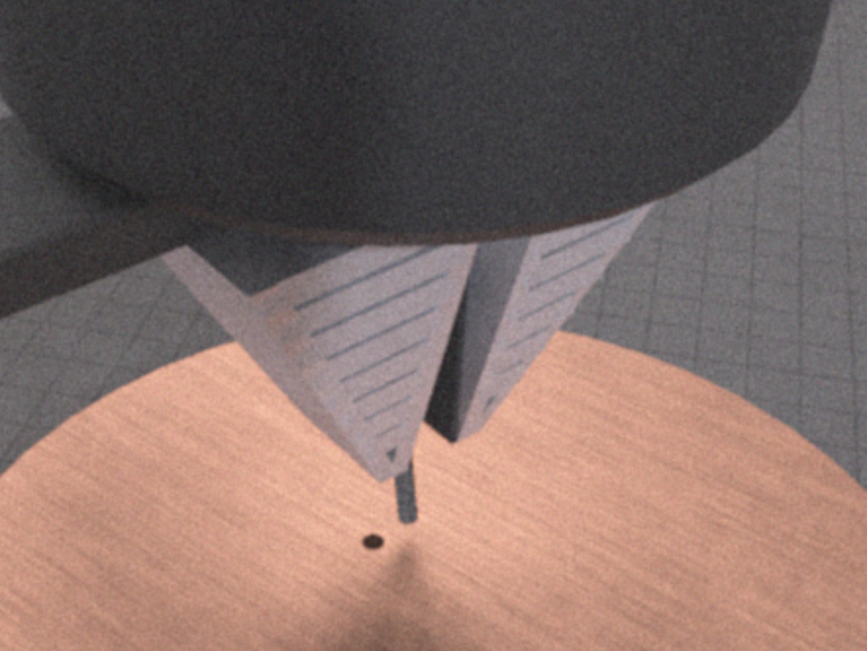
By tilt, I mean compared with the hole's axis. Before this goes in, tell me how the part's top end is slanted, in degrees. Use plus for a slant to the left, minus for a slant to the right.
+5°
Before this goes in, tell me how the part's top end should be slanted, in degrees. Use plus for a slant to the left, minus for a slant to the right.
-5°
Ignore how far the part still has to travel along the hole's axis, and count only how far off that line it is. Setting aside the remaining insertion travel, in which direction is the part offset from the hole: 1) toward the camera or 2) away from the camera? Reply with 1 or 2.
2
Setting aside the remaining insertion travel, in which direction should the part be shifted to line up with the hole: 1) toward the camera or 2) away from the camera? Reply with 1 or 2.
1
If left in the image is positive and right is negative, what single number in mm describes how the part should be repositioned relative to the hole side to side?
+5 mm
